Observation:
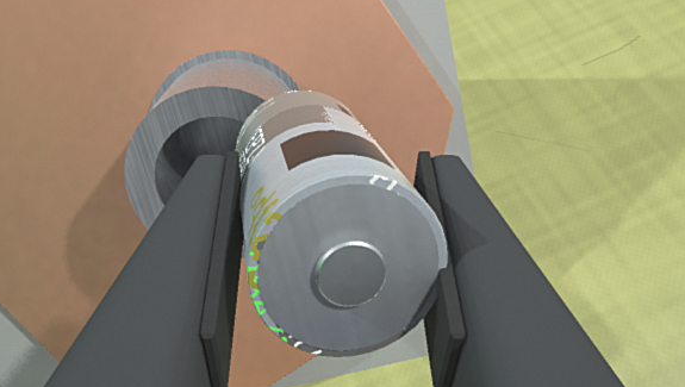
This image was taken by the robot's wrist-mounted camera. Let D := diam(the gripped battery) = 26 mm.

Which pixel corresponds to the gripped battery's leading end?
(300, 154)

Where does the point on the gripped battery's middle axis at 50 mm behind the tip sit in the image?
(350, 270)

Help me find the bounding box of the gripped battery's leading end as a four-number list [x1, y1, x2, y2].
[235, 90, 364, 214]

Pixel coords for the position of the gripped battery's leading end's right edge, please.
(363, 159)

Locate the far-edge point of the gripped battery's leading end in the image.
(292, 214)

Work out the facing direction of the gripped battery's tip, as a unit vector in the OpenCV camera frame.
[-0.14, -0.31, 0.94]

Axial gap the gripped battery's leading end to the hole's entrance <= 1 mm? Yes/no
no

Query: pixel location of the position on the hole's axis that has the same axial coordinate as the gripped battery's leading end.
(213, 191)

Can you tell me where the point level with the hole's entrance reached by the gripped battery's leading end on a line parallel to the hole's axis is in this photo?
(299, 142)

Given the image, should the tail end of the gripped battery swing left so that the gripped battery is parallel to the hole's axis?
yes

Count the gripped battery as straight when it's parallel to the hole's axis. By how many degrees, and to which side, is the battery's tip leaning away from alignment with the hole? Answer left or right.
6 degrees, left

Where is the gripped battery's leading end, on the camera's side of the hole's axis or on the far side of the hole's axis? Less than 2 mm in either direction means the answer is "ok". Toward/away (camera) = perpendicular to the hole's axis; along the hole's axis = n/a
camera's side
